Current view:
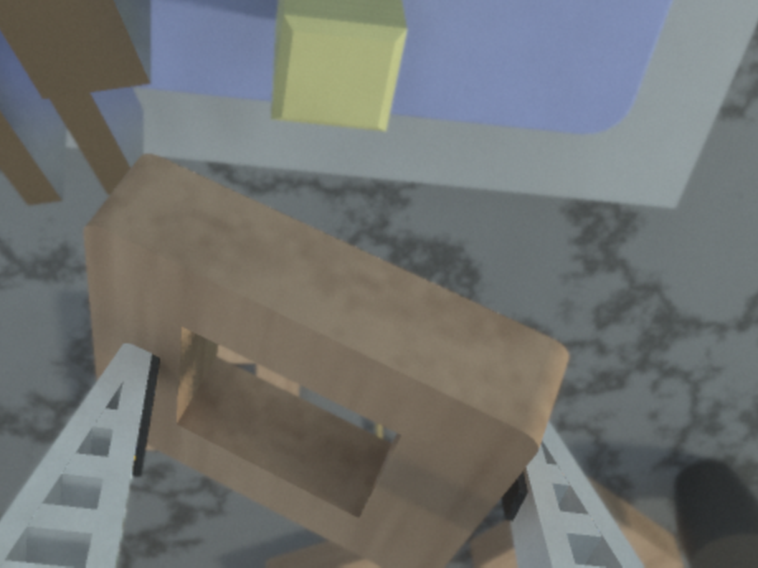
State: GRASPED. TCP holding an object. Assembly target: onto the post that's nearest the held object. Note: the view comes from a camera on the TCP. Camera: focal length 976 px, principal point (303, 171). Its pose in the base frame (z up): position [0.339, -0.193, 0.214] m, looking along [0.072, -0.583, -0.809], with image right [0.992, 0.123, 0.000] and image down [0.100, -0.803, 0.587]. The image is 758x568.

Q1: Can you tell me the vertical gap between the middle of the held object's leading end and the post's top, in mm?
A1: 60.6 mm
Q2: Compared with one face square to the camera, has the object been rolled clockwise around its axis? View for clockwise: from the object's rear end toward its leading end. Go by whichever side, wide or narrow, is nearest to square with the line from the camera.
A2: no
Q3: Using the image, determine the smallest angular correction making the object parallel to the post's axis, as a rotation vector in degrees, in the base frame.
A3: [-15, 24, 0]
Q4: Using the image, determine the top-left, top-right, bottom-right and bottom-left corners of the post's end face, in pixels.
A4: (293, 31), (395, 42), (377, 127), (282, 117)
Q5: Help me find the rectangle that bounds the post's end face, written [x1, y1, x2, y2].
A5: [282, 31, 395, 127]
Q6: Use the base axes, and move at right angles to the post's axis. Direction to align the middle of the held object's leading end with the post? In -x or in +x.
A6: +x
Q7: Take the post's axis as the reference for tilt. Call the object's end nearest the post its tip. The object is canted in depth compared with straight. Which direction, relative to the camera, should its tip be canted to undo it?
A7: Away from the camera
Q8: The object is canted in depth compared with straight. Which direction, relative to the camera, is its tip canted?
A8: Toward the camera
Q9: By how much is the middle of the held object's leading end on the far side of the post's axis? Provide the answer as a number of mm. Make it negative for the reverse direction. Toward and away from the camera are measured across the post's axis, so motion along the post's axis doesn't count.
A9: +6.8
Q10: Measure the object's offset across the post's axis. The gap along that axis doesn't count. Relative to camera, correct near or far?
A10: Near
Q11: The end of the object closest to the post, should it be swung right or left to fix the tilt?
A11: It should be swung left.
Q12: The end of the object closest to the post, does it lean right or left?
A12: It leans right.
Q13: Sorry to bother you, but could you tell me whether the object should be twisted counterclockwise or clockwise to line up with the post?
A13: Counterclockwise
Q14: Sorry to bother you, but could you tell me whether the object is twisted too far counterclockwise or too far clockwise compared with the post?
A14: Clockwise
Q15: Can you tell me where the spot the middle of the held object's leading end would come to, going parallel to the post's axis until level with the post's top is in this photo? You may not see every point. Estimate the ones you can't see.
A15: (313, 113)
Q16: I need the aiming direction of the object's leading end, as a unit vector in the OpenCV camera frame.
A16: [0.42, -0.68, 0.60]
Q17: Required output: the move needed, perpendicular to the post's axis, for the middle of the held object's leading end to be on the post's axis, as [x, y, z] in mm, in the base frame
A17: [3.4, 7.5, 0.0]
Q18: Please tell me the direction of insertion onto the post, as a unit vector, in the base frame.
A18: [0.00, 0.00, -1.00]
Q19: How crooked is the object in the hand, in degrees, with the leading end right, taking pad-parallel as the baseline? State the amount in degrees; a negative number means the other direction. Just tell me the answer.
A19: +22
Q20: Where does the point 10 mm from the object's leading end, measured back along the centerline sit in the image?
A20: (284, 414)
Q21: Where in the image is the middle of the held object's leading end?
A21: (316, 353)
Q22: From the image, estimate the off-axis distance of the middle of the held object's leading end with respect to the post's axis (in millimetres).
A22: 8.2 mm
